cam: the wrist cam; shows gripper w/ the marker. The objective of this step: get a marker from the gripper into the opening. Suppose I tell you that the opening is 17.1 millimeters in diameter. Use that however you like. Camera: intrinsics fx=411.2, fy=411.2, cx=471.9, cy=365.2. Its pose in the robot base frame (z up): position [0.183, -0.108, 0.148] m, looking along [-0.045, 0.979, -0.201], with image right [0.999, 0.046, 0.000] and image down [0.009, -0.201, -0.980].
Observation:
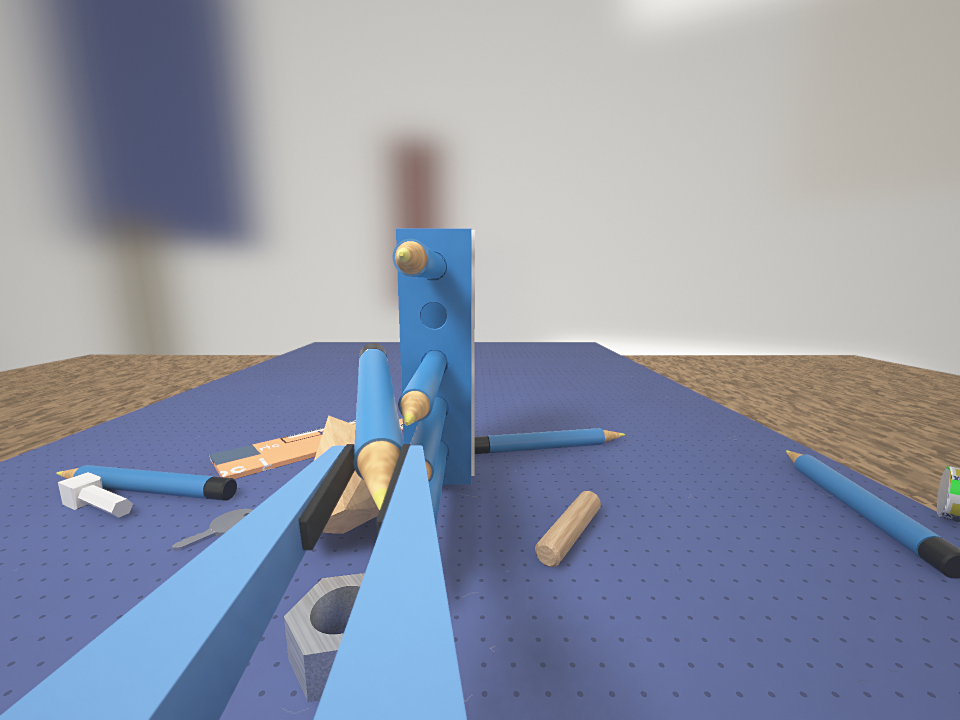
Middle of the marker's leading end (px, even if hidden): (373,355)
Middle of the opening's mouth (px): (433,315)
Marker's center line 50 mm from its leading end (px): (375,383)
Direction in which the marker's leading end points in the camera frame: [-0.24, -0.28, 0.93]
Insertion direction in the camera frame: [0.00, -0.20, 0.98]

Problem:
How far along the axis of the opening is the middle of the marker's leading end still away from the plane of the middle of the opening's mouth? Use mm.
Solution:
Can't tell exactly from nearly end-on: probably 17 to 44 mm. A side view would settle it.
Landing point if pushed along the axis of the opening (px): (386,345)
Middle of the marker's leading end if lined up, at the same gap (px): (427,321)

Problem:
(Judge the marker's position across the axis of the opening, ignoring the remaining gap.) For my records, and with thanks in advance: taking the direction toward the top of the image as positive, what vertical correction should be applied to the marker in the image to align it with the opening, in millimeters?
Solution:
+19 mm

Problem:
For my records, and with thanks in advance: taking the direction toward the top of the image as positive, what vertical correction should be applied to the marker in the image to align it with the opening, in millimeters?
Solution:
+19 mm

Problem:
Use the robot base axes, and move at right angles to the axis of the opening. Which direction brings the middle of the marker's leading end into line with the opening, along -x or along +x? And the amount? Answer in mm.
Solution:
+x, 31 mm

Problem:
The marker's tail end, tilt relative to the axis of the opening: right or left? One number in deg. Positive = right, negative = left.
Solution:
14

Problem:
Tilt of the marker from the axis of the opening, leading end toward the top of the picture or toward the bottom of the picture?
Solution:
Up

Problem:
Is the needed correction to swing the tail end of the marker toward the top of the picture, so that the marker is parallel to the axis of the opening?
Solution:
Yes

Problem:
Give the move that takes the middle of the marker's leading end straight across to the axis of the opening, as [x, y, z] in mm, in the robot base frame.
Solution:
[31.2, 1.4, 19.3]

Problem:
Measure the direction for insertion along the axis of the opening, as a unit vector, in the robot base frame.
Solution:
[-0.05, 1.00, 0.00]

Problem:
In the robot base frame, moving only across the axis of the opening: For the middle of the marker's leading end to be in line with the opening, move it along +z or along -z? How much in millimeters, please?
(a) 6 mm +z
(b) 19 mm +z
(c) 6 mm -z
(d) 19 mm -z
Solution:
b

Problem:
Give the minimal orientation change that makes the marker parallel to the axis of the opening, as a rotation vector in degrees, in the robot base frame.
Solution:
[-5, 0, -14]
